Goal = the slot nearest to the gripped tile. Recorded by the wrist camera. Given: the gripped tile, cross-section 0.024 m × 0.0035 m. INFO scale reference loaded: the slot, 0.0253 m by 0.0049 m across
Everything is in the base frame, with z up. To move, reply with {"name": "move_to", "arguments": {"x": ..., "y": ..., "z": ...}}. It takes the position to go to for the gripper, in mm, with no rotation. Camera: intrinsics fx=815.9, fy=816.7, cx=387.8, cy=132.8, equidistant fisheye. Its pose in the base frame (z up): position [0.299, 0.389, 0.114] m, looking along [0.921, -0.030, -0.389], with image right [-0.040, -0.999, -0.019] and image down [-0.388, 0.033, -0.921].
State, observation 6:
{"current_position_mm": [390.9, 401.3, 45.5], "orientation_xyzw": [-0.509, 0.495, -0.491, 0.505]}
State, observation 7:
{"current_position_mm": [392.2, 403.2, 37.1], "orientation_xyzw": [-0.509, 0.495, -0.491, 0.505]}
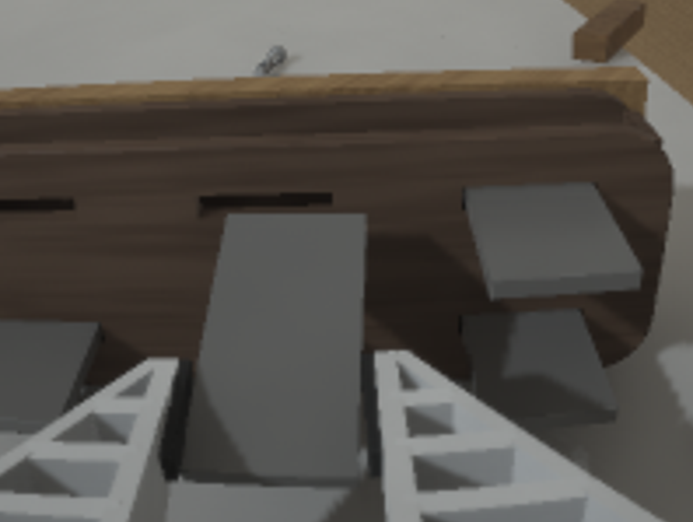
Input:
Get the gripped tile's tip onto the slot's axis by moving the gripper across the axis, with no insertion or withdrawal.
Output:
{"name": "move_to", "arguments": {"x": 392.2, "y": 409.8, "z": 36.0}}
